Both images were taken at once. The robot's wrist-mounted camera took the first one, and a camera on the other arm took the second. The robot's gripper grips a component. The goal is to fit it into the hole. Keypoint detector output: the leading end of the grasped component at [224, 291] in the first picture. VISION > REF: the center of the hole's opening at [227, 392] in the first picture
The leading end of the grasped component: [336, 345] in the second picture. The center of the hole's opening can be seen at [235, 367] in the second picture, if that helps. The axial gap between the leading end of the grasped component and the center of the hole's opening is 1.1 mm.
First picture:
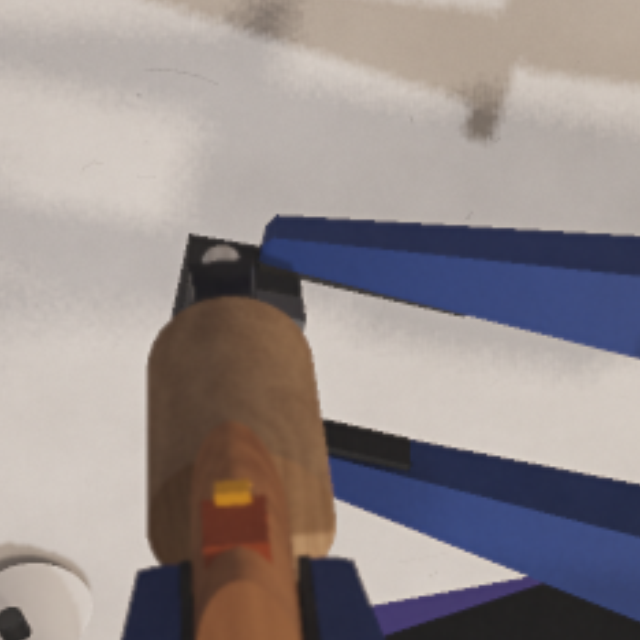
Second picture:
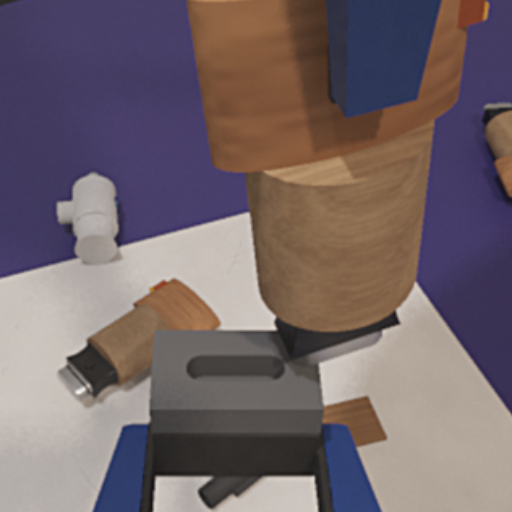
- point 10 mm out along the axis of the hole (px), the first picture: [229, 428]
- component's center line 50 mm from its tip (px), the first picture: [241, 531]
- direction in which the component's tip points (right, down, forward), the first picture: [-0.02, -0.66, 0.75]
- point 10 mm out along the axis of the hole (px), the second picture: [236, 332]
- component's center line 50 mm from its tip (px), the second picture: [336, 124]
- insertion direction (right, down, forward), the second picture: [0.01, 0.67, 0.74]
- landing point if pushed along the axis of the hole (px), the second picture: [335, 349]
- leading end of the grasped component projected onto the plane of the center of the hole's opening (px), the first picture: [224, 288]

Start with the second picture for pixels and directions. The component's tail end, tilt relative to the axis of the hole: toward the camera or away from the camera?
toward

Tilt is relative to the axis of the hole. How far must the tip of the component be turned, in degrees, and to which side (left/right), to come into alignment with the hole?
6 degrees, left

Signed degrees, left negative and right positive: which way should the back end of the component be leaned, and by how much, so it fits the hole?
+6°

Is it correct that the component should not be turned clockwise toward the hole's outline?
No

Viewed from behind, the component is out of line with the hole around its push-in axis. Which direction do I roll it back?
Clockwise

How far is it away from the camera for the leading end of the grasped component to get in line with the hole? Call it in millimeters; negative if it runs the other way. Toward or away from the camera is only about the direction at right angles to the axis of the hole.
-7.0

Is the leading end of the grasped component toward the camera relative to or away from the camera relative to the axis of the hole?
away

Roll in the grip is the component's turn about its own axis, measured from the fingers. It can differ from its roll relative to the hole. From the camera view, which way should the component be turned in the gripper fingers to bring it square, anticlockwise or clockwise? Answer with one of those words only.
clockwise
